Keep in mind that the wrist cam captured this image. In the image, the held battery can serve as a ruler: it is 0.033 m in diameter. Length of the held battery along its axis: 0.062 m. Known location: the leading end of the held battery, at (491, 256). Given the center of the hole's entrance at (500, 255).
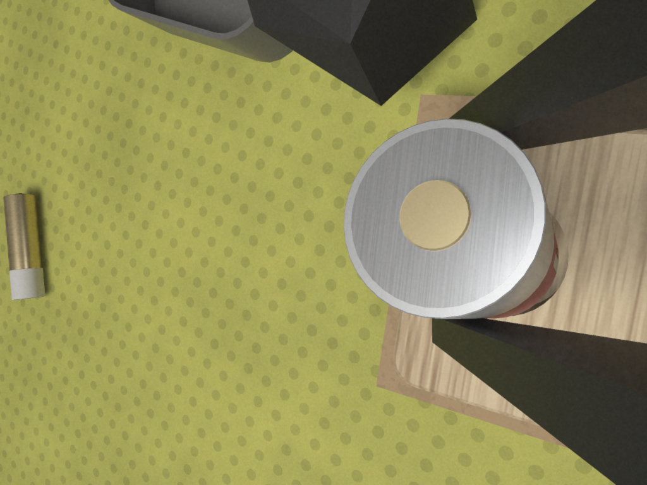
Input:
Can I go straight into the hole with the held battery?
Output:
Not yet. Swing the held battery's back end 2° left and 8° down in the image, pivoting on its tip. Then guide it straight in.
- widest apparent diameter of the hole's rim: 129 px
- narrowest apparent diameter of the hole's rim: 122 px
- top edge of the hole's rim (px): (501, 193)
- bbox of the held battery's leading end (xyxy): [430, 196, 558, 318]
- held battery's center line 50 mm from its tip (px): (450, 226)
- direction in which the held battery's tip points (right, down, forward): [0.44, 0.13, 0.89]
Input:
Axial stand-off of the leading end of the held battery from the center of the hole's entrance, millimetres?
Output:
Hard to tell from nearly end-on: probably 4 to 20 mm. A side view would settle it.
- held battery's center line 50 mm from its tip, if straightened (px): (439, 267)
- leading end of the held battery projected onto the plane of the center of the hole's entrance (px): (498, 254)
